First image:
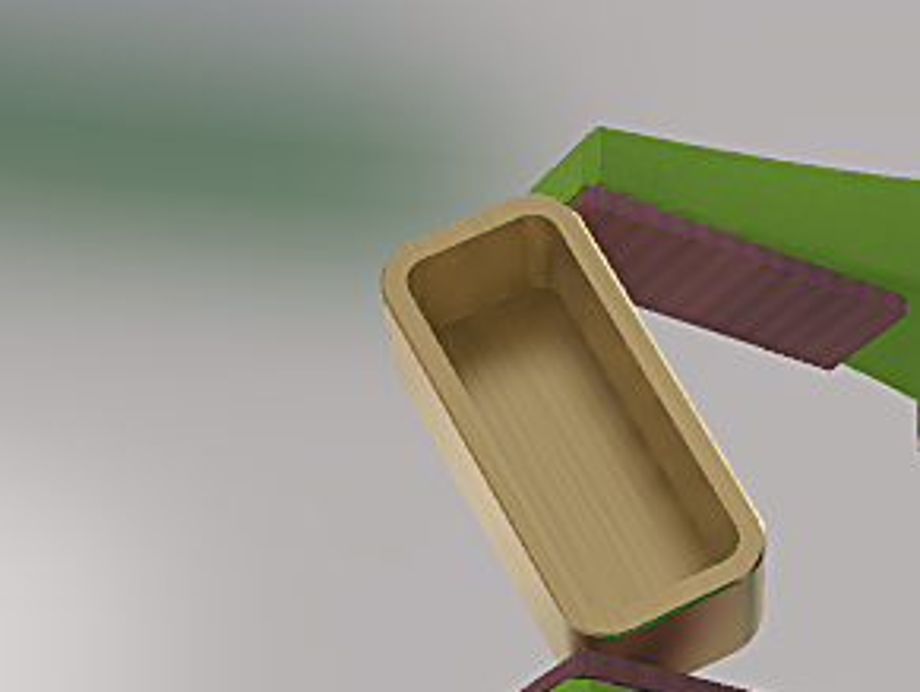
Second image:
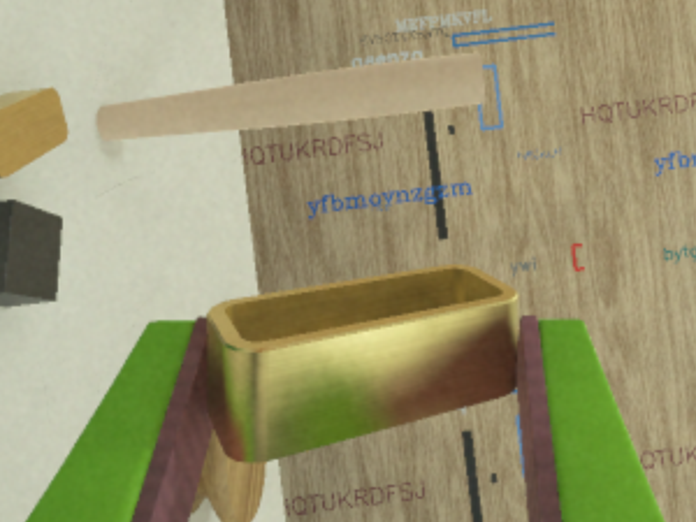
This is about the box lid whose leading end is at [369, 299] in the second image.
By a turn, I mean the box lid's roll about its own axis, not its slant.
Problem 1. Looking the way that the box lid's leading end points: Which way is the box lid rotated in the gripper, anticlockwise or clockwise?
Clockwise
